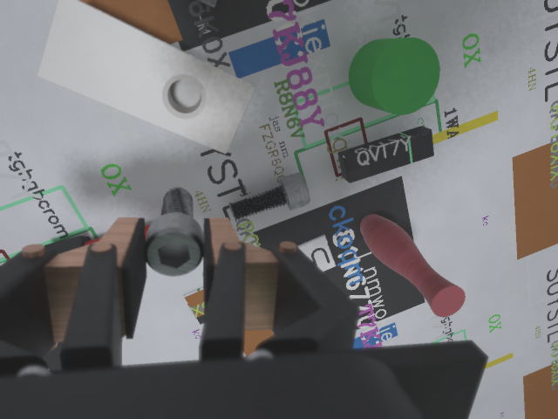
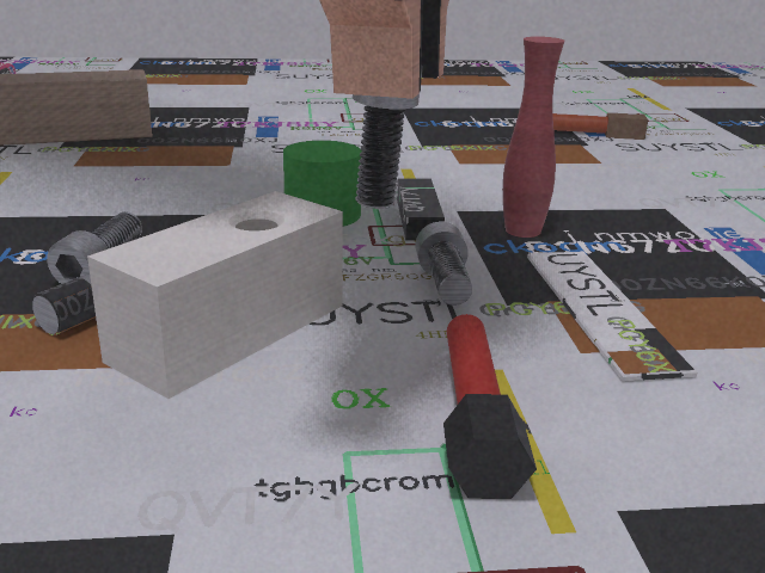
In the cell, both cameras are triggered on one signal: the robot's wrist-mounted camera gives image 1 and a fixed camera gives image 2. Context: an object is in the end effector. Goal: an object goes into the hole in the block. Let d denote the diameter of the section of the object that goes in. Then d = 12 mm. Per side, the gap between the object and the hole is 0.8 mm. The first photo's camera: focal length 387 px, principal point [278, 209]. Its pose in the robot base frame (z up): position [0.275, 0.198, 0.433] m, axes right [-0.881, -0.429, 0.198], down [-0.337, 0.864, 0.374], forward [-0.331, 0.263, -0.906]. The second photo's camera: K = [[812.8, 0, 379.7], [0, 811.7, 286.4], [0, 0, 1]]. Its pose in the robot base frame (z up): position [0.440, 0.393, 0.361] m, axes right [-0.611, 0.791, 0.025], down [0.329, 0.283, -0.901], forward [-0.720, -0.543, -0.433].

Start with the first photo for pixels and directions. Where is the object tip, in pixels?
[178, 199]
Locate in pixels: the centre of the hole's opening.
[184, 97]
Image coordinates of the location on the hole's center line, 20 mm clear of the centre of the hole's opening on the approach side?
[183, 103]
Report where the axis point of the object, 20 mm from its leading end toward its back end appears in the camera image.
[176, 222]
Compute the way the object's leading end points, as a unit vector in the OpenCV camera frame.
[-0.20, -0.44, 0.88]
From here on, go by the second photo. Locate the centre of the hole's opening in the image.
[256, 220]
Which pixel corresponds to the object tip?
[375, 202]
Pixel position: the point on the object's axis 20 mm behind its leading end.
[381, 136]
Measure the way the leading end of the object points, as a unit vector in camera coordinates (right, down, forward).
[-0.10, 0.89, 0.45]
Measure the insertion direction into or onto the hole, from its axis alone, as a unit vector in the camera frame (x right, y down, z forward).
[-0.03, 0.90, 0.43]
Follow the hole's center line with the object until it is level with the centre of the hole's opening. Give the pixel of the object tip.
[374, 239]
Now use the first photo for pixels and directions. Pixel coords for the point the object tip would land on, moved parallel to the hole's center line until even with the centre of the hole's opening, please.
[179, 190]
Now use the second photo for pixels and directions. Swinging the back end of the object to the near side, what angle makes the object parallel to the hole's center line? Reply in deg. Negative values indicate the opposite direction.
-1.2
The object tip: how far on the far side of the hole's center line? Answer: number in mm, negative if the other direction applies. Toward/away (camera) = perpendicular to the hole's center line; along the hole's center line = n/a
-16.6
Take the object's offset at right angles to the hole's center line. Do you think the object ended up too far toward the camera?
Yes
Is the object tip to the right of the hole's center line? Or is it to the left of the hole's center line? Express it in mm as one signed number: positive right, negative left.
36.3
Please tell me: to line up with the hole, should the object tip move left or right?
Left
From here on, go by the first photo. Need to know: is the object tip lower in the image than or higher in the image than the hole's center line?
Lower
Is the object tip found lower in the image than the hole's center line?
Yes
